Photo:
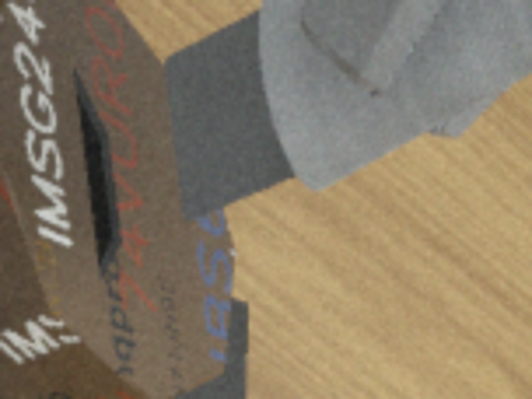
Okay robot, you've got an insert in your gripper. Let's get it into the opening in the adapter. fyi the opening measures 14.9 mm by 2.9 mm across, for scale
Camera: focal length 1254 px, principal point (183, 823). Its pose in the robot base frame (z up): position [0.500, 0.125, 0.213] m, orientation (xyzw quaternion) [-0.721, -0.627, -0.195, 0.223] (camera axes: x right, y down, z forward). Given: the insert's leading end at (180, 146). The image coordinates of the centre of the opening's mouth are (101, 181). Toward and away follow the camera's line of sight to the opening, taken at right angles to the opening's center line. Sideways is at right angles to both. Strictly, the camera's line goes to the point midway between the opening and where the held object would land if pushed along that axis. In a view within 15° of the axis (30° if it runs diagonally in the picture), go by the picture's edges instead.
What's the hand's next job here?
It's lined up and straight, so guide it straight in.
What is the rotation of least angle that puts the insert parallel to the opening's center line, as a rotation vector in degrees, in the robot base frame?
[0, 0, 0]
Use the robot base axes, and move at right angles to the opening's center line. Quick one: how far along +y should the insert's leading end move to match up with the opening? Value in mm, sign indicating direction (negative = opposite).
0.0
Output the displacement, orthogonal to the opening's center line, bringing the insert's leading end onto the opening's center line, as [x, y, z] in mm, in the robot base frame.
[-0.1, 0.0, 0.0]
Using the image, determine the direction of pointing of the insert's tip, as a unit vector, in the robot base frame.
[-0.03, -0.36, -0.93]
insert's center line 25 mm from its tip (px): (478, 7)
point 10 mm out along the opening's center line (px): (200, 135)
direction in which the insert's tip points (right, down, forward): [-0.82, 0.08, 0.56]
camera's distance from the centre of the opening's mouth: 11.8 cm
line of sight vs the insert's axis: 63°
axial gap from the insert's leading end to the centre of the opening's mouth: 8.1 mm
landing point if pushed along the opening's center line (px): (101, 183)
